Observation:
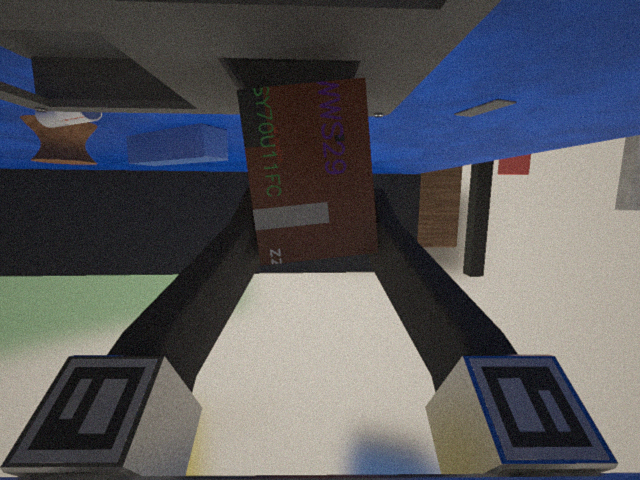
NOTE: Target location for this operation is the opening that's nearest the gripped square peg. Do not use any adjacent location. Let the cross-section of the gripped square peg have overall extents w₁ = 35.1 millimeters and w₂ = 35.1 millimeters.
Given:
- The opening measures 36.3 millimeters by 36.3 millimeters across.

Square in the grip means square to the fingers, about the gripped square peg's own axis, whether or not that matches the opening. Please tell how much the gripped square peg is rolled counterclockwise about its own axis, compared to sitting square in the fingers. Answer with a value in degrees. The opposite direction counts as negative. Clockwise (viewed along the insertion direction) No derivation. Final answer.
-1
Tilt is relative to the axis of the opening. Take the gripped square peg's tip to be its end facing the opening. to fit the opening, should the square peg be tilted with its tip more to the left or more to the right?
right
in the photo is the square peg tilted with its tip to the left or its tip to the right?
left
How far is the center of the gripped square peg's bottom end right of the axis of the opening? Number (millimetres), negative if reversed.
3.0
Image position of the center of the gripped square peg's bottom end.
[302, 102]
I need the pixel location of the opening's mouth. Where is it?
[293, 84]
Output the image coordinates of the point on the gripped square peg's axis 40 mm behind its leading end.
[315, 223]
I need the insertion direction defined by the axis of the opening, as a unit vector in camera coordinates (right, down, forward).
[0.01, -0.99, -0.15]
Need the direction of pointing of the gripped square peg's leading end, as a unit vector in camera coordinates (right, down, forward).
[-0.10, -0.98, -0.15]
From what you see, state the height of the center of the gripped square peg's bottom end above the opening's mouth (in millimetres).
5.8 mm
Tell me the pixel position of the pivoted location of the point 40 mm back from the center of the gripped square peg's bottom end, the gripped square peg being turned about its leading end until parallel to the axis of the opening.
[302, 224]
